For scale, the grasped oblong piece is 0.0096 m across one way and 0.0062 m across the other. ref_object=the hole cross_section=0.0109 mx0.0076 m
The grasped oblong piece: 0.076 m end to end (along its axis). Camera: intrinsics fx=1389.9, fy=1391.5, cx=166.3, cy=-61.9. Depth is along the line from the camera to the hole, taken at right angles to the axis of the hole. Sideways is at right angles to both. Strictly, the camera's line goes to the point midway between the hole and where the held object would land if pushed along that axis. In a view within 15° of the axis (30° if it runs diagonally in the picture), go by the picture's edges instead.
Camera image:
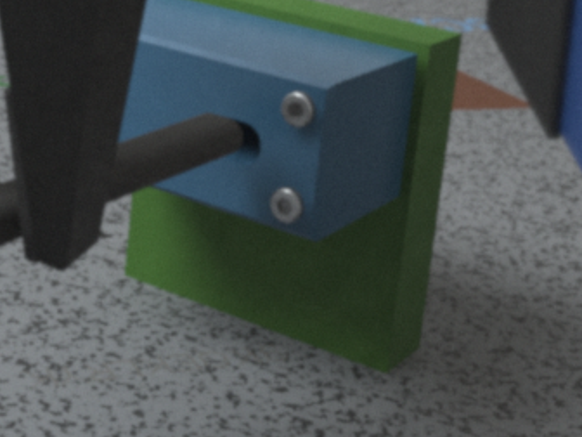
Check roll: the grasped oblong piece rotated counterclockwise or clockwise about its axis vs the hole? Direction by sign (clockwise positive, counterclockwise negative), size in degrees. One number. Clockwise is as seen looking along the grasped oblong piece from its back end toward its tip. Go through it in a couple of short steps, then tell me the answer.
Across its tip, its midline runs from (216, 150) to (220, 115)
Matched to the hole, that would run from (216, 150) to (220, 115)
So it's rolled about 0°
Final answer: 0
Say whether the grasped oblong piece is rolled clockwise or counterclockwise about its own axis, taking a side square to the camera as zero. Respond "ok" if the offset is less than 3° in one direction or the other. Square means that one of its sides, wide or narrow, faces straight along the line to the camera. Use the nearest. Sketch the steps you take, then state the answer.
Across its tip, its midline runs from (216, 150) to (220, 115)
Square to the camera, that would run from (225, 150) to (212, 115)
So it's rolled about 31° clockwise
Final answer: clockwise
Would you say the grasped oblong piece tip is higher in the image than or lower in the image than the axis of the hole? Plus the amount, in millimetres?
higher, 2.2 mm
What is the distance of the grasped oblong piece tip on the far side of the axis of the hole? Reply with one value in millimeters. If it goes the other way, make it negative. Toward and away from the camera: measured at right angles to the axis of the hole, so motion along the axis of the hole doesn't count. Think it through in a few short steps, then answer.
Tip at (218, 133), hole at (234, 140)
Gap along the axis ≈ 7.8 mm
Pushed straight in, it lands at (242, 124)
Its miss has a component of 13.1 px to the near side
Scale that way ≈ 4.74 px/mm
Offset = 13.1 / 4.74 = 2.8 mm
Final answer: -2.8
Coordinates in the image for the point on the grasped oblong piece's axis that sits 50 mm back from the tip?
(31, 202)
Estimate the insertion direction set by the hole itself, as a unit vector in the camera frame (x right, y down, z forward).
[0.56, -0.08, 0.82]
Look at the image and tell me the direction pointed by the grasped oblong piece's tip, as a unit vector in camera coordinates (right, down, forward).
[0.56, -0.08, 0.82]
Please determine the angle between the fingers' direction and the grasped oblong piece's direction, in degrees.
74°
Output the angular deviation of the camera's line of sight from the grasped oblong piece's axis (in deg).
34°
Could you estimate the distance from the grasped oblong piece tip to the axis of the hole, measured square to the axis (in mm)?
3.5 mm
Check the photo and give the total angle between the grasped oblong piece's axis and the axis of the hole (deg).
0°
